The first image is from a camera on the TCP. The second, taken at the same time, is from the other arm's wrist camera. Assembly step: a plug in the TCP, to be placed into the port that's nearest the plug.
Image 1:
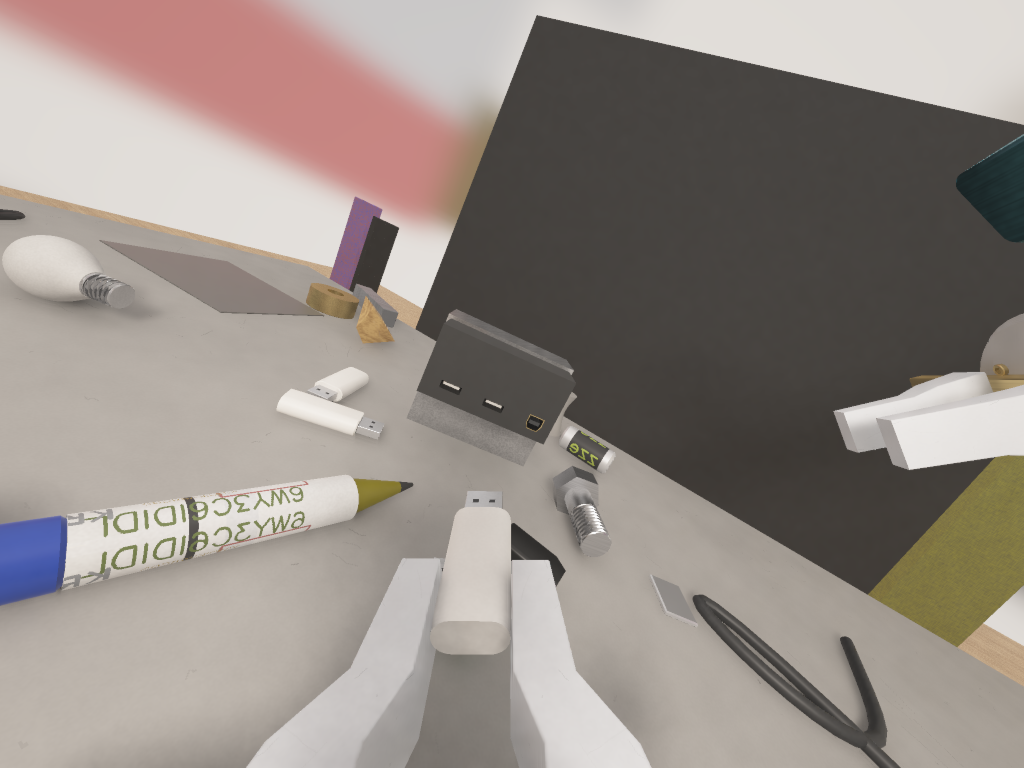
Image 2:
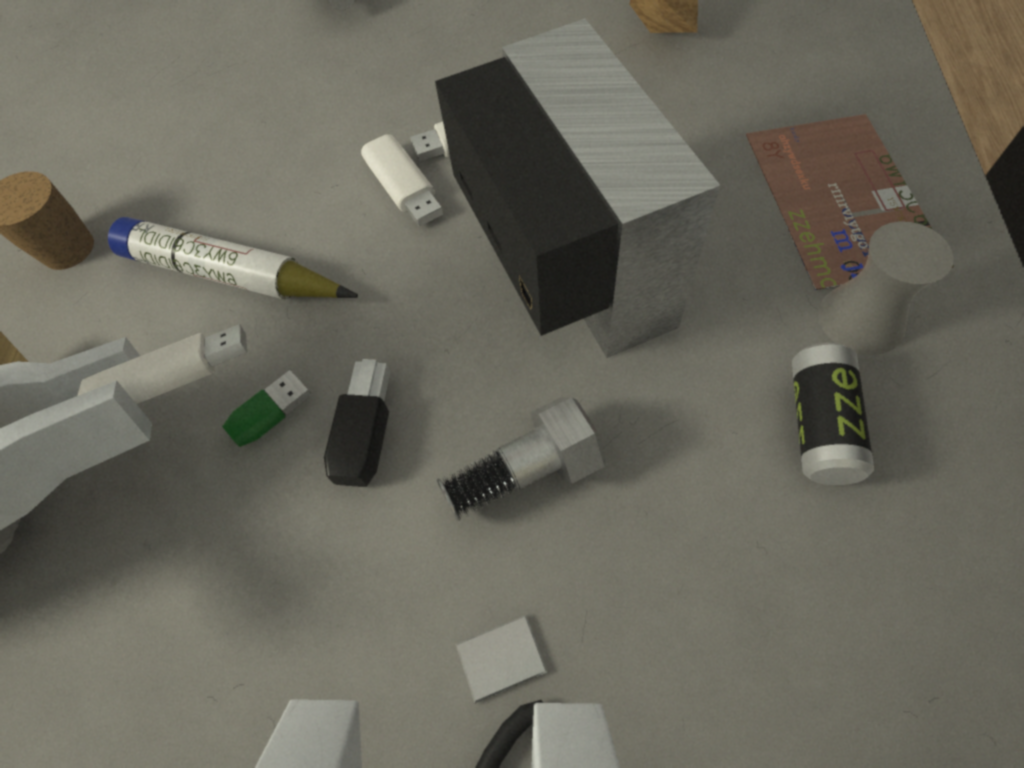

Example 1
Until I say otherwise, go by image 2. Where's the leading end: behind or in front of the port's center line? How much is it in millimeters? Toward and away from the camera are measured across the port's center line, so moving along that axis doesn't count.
0.9 mm in front
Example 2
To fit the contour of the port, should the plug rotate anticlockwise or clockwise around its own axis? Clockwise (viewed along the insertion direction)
clockwise
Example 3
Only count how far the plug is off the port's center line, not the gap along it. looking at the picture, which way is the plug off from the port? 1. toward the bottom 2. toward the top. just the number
1
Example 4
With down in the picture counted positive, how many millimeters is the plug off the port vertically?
1.1 mm
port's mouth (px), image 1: (493, 405)
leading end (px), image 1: (485, 496)
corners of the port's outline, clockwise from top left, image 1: (484, 398), (504, 406), (501, 413), (481, 405)
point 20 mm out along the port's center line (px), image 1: (491, 419)
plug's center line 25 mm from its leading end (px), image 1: (479, 549)
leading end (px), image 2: (243, 338)
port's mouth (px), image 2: (494, 237)
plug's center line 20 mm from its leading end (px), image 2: (183, 362)
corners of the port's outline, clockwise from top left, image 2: (487, 220), (501, 245), (502, 254), (488, 229)
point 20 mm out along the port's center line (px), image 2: (440, 258)
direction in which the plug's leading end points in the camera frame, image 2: [0.91, -0.39, 0.13]
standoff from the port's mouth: 88.7 mm
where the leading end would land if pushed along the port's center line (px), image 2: (496, 240)
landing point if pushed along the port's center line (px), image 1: (495, 406)
